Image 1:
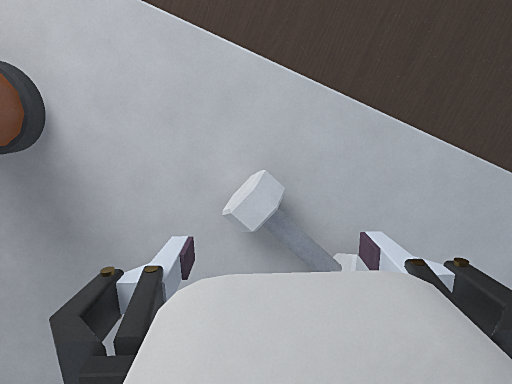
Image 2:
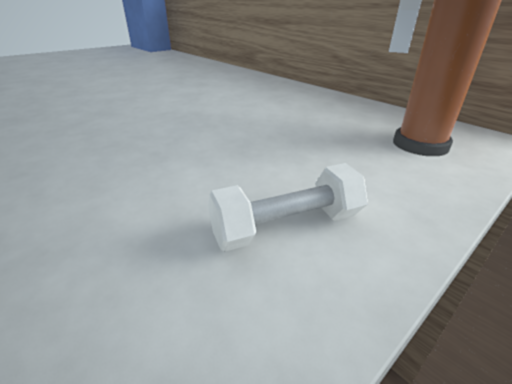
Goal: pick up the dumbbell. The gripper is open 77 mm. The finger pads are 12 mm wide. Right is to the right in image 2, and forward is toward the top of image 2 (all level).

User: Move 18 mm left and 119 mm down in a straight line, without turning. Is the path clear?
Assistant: Yes
